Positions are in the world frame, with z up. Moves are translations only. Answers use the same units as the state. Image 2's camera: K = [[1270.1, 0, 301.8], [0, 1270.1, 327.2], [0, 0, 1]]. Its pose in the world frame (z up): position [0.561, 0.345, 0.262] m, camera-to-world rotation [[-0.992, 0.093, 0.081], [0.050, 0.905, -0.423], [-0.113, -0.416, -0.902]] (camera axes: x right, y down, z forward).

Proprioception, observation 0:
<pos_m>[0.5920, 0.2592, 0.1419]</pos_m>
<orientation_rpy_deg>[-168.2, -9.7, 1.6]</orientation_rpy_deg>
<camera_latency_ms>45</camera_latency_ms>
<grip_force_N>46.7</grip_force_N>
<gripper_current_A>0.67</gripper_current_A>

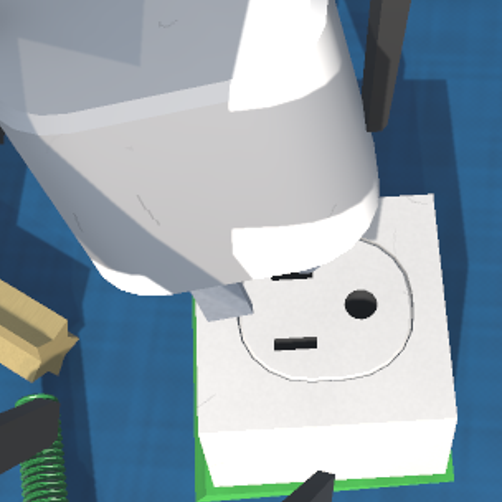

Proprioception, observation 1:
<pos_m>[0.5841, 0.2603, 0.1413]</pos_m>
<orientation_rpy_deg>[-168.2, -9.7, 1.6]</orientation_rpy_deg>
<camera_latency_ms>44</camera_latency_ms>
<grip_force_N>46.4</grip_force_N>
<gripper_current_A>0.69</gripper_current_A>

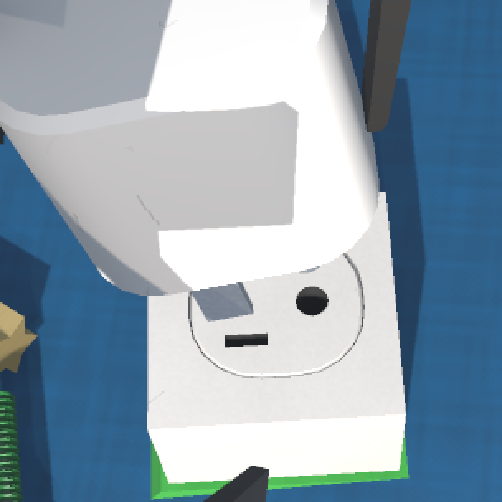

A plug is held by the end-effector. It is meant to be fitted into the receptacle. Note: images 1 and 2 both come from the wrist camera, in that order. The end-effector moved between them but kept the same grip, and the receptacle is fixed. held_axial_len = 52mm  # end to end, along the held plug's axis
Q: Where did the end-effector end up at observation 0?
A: [0.5920, 0.2592, 0.1419]

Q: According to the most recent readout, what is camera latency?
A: 44 ms

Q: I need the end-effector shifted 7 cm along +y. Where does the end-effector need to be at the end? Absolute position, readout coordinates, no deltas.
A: [0.5841, 0.3303, 0.1413]

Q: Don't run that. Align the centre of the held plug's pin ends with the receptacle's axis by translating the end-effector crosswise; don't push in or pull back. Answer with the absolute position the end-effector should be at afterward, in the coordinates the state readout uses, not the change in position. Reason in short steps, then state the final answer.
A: Now at [0.5841, 0.2603, 0.1413]
Move by [-0.0003, -0.0109, 0.0000]
x: 0.5841 - 0.0003 = 0.5838
y: 0.2603 - 0.0109 = 0.2494
z: 0.1413 + 0.0000 = 0.1413
So: [0.5838, 0.2494, 0.1413]
